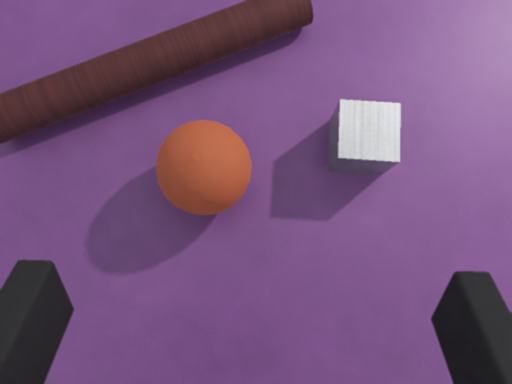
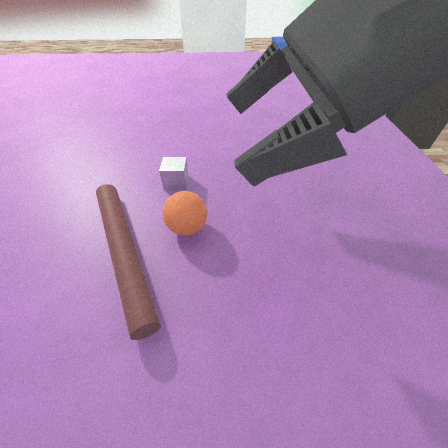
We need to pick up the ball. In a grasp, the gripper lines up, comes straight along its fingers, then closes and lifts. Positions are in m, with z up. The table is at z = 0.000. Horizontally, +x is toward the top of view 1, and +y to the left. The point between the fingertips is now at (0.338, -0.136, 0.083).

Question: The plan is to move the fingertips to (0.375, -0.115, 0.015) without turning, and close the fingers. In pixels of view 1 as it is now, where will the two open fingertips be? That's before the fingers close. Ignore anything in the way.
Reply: (93, 190) and (314, 195)

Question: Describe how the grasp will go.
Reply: It's held firmly, and lifts cleanly.

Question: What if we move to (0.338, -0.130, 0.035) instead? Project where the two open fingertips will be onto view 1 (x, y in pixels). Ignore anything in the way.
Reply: (109, 280) and (367, 286)
